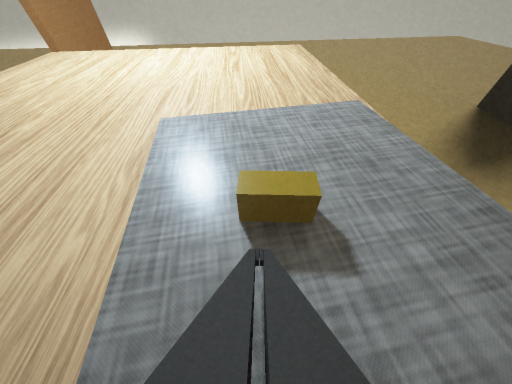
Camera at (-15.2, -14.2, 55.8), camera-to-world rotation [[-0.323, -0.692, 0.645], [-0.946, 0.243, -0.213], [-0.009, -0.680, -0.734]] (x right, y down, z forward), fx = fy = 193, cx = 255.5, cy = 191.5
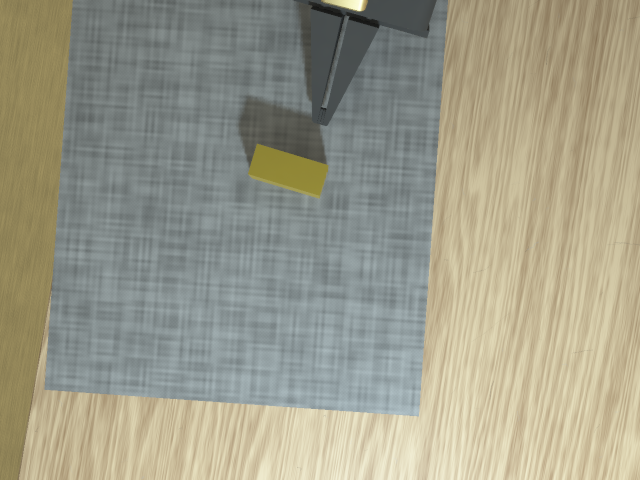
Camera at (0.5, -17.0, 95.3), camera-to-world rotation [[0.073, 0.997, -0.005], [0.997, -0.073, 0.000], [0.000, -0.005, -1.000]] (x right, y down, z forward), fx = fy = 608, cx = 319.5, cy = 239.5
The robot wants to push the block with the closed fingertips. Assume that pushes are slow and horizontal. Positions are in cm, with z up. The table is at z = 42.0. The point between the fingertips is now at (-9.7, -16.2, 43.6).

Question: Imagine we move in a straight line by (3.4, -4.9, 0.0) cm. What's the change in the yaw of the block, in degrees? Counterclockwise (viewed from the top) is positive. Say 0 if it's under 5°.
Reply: 27

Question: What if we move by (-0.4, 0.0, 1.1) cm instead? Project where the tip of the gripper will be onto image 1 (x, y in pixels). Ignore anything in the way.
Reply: (261, 248)
